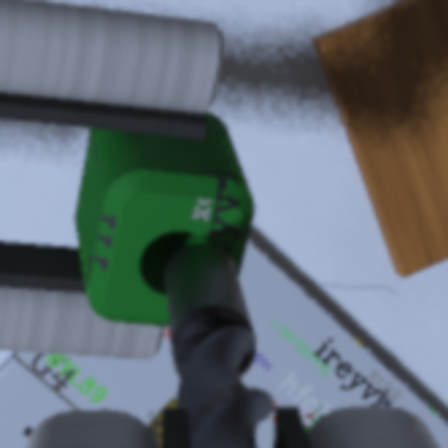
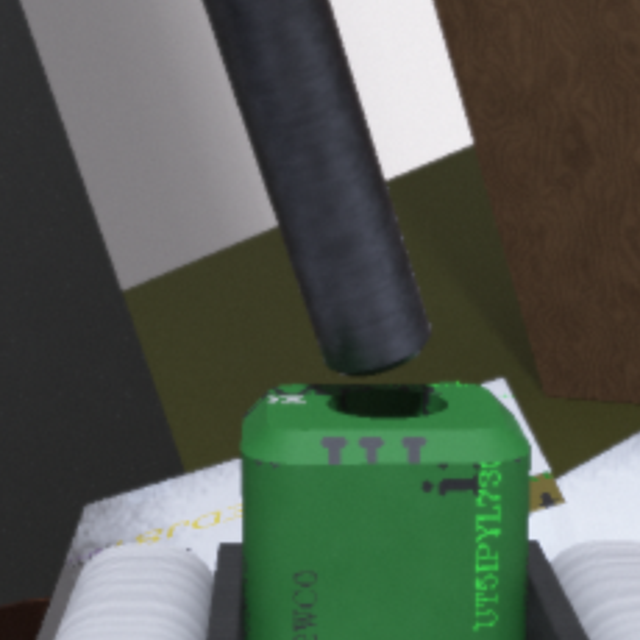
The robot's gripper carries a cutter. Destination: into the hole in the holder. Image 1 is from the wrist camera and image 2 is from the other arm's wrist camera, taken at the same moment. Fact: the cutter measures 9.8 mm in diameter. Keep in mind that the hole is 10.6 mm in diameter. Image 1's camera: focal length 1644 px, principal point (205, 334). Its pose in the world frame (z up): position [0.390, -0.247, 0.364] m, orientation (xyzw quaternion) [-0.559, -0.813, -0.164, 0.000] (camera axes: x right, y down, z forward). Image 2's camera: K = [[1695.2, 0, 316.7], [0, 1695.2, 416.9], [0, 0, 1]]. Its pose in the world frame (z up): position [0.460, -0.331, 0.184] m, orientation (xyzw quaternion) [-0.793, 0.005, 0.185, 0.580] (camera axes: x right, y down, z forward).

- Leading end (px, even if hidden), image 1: (200, 276)
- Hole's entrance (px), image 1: (176, 263)
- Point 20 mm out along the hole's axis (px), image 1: (198, 342)
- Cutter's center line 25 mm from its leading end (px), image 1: (208, 319)
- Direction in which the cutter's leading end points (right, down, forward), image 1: [-0.04, -0.24, 0.97]
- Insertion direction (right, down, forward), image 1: [-0.15, -0.54, 0.83]
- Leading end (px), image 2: (380, 355)
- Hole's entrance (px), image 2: (387, 403)
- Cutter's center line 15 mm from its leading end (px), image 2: (330, 199)
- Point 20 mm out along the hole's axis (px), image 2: (389, 172)
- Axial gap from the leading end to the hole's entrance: 3.7 mm
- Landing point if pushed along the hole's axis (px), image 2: (380, 396)
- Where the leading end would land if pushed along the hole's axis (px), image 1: (196, 263)
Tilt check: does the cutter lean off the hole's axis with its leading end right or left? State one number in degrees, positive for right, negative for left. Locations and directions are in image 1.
1
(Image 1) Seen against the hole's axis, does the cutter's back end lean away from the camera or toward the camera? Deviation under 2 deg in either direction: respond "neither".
Toward
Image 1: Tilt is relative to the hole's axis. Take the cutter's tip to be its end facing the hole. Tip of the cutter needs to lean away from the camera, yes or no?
No
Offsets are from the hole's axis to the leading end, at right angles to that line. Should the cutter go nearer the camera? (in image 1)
Yes
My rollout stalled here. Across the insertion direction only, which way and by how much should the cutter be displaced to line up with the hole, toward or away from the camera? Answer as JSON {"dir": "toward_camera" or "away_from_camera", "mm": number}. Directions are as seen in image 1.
{"dir": "toward_camera", "mm": 0.7}
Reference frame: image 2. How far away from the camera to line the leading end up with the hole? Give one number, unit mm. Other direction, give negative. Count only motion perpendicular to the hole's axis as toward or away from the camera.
-2.7
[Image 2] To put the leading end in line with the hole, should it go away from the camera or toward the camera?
Toward
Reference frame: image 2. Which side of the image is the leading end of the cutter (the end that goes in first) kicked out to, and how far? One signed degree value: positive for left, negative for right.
-17°
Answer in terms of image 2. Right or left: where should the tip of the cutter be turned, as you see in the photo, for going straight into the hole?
left
